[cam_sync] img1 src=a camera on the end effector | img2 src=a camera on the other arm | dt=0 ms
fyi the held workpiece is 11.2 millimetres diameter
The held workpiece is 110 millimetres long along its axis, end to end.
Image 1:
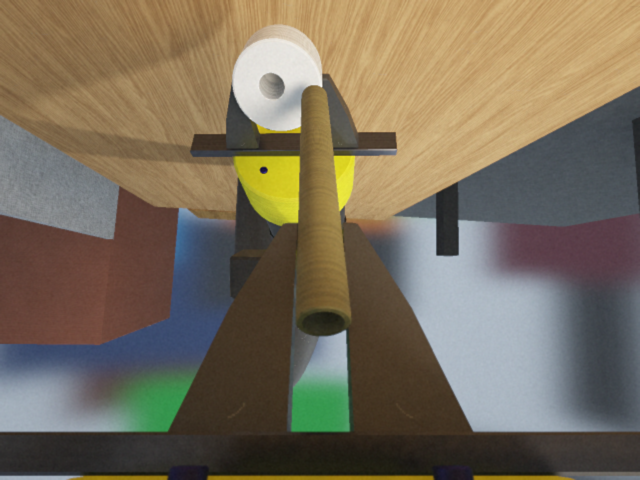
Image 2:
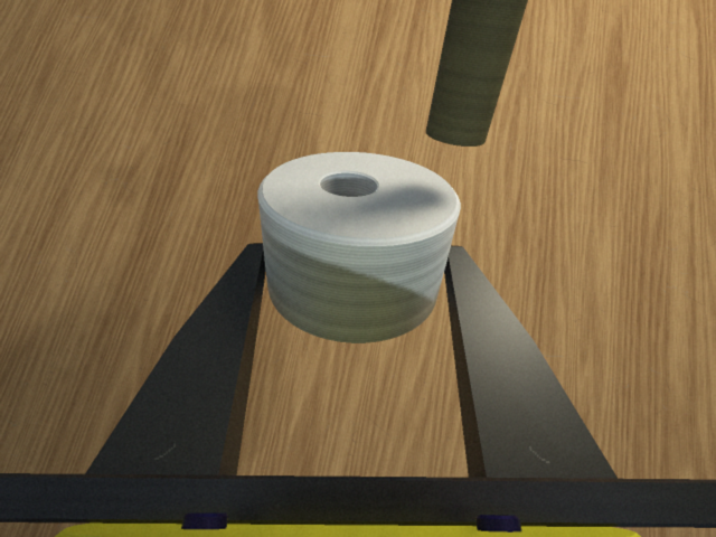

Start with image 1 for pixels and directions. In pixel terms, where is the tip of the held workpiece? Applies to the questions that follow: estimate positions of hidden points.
(314, 98)
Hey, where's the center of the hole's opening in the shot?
(271, 86)
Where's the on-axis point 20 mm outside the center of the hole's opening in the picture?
(266, 105)
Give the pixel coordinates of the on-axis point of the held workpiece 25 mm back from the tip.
(315, 125)
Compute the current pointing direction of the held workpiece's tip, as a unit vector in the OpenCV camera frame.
[-0.03, -0.71, 0.71]
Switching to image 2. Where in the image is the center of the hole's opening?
(348, 182)
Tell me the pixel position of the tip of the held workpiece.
(455, 136)
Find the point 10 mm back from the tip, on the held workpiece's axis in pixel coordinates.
(469, 77)
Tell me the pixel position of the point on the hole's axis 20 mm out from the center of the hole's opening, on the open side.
(354, 75)
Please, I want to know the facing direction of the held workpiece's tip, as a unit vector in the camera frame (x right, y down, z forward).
[-0.09, 0.79, 0.60]
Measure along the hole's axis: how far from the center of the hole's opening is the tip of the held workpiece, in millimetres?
11.3 mm
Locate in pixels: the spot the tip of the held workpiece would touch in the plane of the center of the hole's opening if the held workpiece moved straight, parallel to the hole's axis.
(443, 191)
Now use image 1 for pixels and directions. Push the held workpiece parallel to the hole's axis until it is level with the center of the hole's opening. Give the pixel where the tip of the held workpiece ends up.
(314, 88)
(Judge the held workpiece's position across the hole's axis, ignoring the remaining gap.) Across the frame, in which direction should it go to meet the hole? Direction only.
left
